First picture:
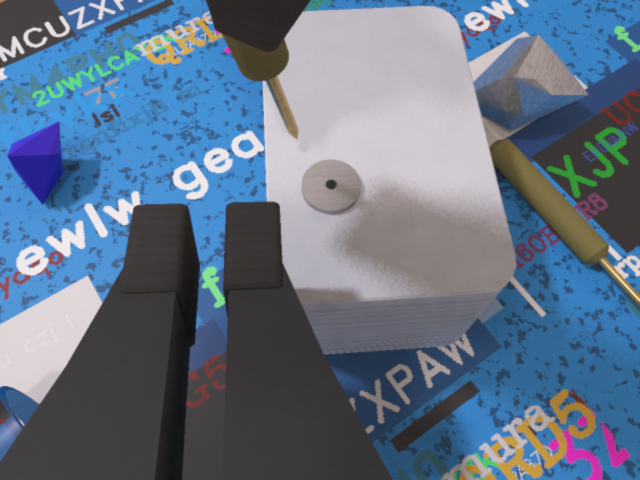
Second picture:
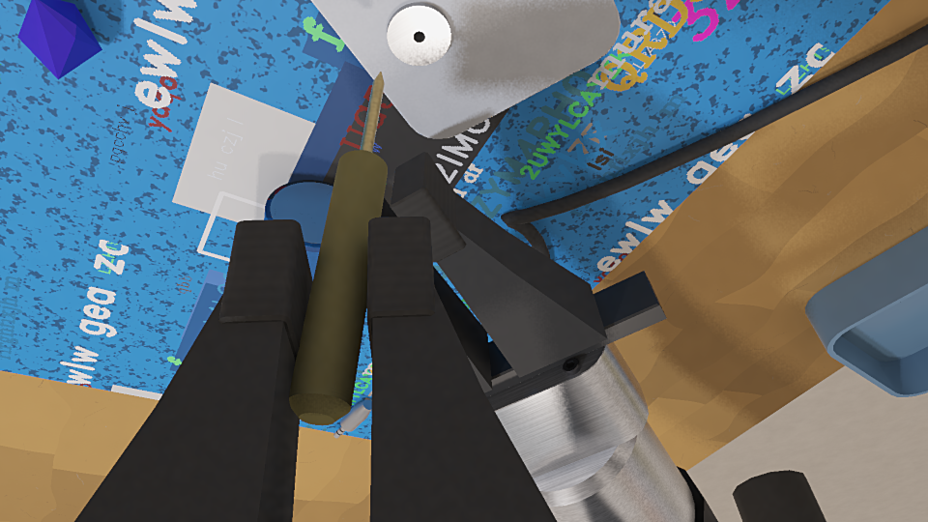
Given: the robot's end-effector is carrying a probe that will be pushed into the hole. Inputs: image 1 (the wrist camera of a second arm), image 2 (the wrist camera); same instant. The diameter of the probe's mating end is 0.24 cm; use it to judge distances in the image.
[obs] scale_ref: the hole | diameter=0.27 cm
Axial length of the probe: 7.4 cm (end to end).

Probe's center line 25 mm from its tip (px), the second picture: [364, 162]
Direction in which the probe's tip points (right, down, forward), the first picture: [0.18, 0.35, 0.92]
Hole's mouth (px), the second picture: [419, 36]
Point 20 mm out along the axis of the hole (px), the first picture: [333, 132]
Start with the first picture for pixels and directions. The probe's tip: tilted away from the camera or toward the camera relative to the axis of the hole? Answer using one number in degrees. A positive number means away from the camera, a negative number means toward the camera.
5
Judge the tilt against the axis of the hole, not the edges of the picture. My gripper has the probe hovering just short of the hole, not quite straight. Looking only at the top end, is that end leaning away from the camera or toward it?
Toward the camera.
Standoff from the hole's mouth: 13 mm
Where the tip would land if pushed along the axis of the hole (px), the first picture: [298, 172]
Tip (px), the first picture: [296, 138]
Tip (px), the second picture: [380, 72]
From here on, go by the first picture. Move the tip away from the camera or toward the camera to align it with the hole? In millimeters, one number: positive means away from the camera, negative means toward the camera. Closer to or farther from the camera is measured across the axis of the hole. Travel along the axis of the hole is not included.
-3
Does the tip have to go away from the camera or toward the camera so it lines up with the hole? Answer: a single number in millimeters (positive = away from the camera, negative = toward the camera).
-3
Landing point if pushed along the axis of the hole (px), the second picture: [381, 40]
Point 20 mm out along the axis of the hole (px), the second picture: [422, 86]
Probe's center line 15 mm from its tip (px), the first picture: [279, 97]
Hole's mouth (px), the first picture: [331, 184]
